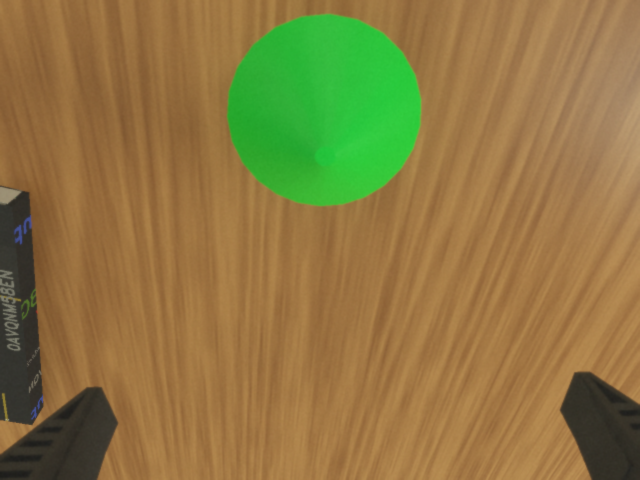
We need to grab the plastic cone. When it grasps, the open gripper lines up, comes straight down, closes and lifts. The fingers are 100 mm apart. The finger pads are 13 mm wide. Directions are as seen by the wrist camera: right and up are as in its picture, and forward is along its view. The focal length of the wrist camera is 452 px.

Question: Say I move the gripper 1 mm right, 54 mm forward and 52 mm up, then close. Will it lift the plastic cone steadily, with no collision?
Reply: No.

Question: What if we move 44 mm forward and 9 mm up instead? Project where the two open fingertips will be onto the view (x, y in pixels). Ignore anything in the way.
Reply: (174, 326) and (490, 315)
